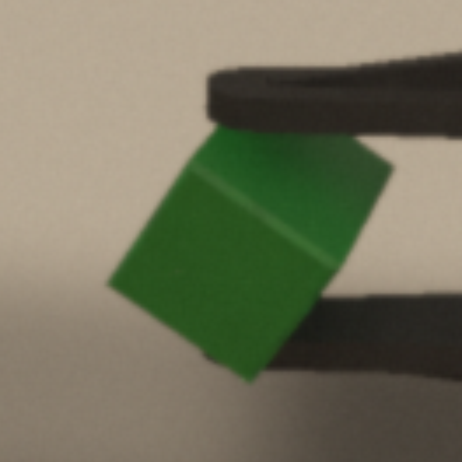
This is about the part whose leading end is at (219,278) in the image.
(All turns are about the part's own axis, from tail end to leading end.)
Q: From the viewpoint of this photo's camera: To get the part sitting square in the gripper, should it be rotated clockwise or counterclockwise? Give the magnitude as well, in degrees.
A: Counterclockwise, 30°

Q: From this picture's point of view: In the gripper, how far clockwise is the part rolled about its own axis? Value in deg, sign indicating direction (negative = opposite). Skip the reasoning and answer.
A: 30

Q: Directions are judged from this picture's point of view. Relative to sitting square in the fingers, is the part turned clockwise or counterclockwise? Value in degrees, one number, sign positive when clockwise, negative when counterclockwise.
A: 30

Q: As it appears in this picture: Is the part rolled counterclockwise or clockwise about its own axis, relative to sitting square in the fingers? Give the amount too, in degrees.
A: Clockwise, 30°
